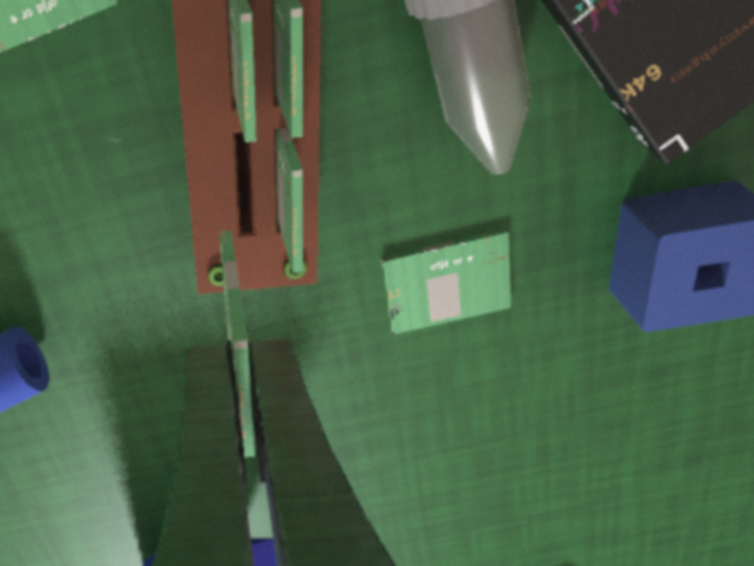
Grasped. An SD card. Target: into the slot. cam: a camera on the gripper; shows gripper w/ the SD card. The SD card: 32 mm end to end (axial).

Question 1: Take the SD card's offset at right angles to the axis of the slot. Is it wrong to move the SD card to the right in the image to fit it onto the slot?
No
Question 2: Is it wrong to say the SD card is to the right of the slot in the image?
Yes
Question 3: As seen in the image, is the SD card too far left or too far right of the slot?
Too far left
